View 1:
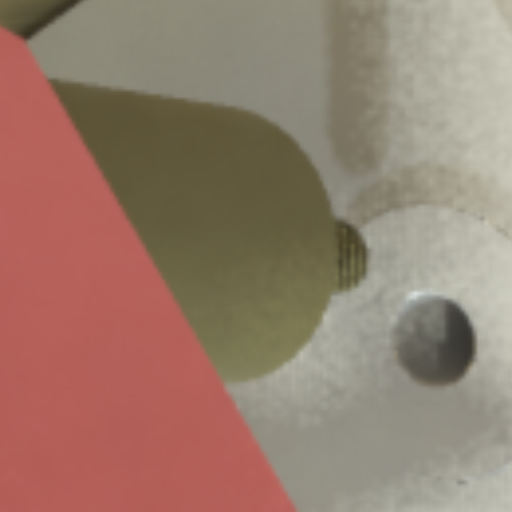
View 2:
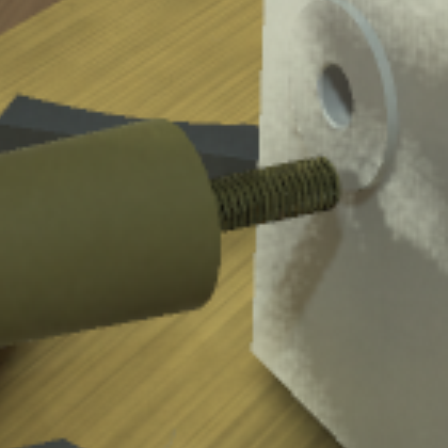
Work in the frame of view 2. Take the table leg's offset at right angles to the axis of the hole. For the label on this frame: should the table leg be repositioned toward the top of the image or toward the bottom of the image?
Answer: Top
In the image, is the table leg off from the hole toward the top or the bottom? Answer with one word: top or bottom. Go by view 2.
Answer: bottom
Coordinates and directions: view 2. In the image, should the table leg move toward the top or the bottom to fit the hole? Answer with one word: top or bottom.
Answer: top
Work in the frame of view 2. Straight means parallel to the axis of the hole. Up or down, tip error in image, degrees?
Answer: Down 2°
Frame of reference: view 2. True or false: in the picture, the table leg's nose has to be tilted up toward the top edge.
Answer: True
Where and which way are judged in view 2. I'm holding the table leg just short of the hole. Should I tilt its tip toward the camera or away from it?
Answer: Toward the camera.
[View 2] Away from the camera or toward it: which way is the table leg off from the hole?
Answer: away
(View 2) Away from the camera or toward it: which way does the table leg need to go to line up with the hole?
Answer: toward
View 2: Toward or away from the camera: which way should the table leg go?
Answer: Toward the camera
